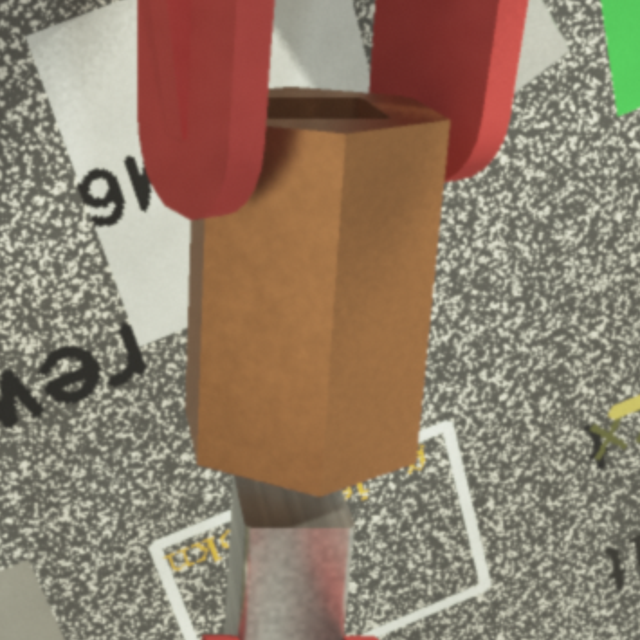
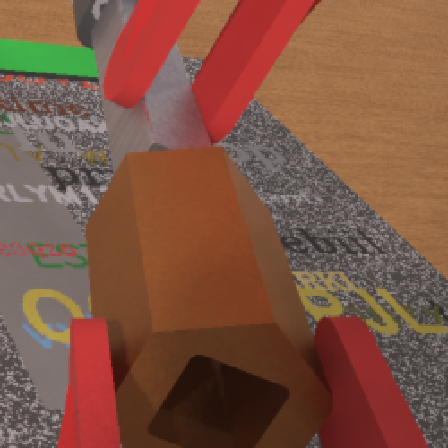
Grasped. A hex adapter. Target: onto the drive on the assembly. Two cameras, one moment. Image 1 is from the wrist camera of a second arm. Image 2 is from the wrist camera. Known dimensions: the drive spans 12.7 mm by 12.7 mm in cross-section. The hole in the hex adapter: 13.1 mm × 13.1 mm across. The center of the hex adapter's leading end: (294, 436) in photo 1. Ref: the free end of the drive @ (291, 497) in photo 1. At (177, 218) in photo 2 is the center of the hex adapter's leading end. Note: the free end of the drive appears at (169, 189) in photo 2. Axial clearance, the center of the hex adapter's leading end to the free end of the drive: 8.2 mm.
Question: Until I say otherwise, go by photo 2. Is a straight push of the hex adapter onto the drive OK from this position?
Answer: Yes. It's lined up and straight, so push it straight on.

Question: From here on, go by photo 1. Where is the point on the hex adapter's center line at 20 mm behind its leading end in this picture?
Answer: (304, 274)

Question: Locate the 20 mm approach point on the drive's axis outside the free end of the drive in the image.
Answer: (303, 344)

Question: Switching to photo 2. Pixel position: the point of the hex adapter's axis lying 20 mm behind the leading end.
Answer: (195, 305)

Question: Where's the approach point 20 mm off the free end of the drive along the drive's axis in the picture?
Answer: (188, 264)

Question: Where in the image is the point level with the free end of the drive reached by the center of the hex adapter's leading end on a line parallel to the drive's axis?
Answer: (170, 189)

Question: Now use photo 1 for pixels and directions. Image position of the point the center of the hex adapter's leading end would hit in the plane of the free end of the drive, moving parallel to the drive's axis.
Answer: (290, 496)
